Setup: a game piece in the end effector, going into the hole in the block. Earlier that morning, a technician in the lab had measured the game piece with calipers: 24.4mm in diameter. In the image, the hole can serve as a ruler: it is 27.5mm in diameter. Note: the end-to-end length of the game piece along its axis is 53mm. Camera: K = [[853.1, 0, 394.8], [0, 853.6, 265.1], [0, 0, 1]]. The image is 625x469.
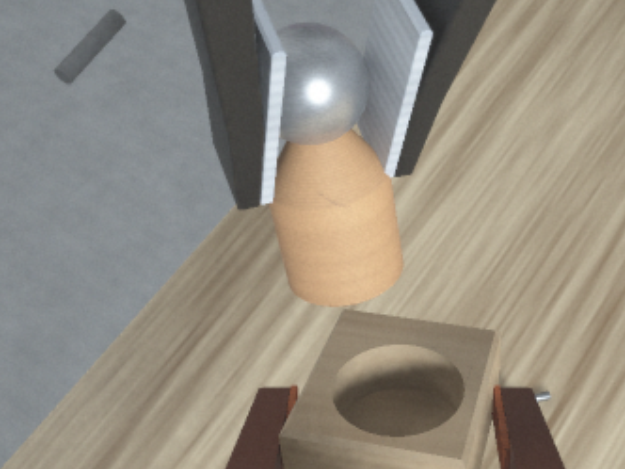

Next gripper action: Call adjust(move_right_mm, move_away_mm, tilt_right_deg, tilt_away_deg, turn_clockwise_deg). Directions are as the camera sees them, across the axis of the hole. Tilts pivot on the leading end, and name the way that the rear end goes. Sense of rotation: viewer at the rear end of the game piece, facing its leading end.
adjust(9.4, -16.1, 6, 0, 0)

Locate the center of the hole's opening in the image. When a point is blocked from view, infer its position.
[398, 387]

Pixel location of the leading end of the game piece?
[346, 271]

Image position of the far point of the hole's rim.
[394, 344]

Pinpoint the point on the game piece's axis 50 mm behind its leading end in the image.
[300, 42]

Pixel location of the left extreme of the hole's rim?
[331, 391]

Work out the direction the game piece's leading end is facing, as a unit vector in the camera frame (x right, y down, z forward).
[0.13, 0.81, 0.57]

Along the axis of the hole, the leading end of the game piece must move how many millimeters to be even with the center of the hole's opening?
18.6 mm

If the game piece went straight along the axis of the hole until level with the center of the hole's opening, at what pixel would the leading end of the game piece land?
[351, 340]

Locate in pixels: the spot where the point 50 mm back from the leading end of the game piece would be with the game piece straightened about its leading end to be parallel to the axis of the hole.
[328, 39]

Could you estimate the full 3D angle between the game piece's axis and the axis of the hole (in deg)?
6°
